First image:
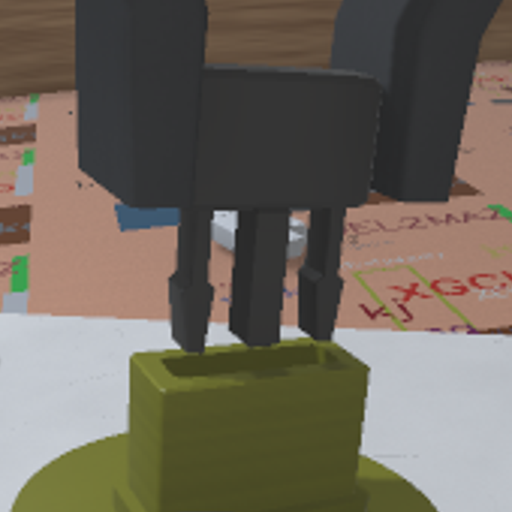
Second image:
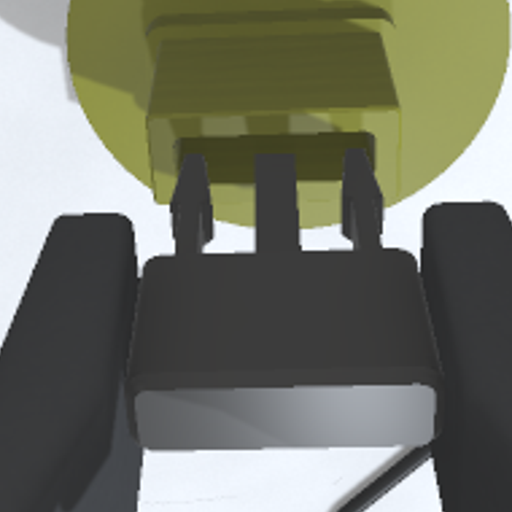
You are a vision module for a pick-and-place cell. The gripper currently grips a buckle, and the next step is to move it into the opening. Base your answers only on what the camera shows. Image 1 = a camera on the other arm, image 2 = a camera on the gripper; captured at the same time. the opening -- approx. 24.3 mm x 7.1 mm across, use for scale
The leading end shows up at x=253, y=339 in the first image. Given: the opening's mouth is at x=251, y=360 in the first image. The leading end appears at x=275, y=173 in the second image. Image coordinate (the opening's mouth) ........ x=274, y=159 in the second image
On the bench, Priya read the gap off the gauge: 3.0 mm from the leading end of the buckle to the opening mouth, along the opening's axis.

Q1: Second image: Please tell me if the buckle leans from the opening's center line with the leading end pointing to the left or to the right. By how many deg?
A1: 0°

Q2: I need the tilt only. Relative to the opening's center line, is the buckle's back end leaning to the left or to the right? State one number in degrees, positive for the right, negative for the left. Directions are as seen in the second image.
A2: 0
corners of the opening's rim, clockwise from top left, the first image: x=157, y=358, x=318, y=343, x=342, y=361, x=176, y=378
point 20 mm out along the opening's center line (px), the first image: x=263, y=214
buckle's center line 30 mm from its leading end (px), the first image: x=273, y=114
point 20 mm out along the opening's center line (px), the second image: x=278, y=270
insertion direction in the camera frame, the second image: [0.02, -0.43, 0.90]
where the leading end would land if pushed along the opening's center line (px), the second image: x=274, y=159
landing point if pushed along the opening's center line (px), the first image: x=251, y=360

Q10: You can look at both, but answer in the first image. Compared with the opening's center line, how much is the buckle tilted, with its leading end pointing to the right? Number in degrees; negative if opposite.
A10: 0
